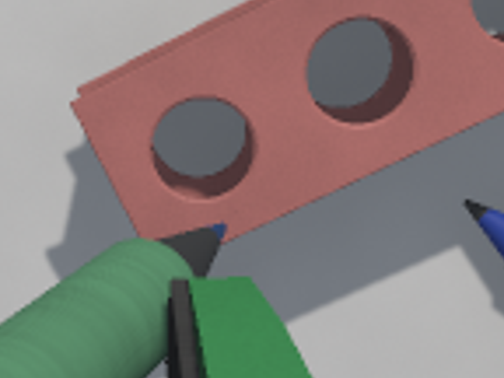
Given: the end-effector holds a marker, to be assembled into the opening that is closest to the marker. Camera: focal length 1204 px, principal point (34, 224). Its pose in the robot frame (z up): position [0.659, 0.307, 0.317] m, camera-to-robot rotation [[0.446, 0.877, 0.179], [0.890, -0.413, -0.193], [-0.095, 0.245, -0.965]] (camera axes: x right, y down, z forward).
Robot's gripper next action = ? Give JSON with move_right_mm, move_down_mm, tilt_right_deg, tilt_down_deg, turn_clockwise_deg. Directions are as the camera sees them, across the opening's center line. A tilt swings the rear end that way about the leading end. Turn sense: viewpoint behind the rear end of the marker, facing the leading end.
{"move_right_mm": -0.1, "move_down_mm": 2.1, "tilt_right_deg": 19, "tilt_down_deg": -1, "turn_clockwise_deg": 0}

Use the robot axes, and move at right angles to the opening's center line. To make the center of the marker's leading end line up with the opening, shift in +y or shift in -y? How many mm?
1.0 mm -y

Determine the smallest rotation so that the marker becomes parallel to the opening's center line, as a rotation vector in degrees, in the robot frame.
[-18, 8, 0]

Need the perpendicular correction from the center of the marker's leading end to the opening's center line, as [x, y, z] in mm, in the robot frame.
[1.9, -1.0, 0.0]

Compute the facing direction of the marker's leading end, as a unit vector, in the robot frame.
[0.13, 0.31, -0.94]
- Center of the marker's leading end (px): (222, 227)
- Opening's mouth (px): (202, 150)
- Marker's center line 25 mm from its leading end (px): (173, 269)
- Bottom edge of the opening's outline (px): (200, 200)
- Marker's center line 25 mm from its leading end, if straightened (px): (231, 270)
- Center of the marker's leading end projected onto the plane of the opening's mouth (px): (203, 141)
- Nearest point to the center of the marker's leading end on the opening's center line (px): (221, 240)
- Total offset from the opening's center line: 2.1 mm
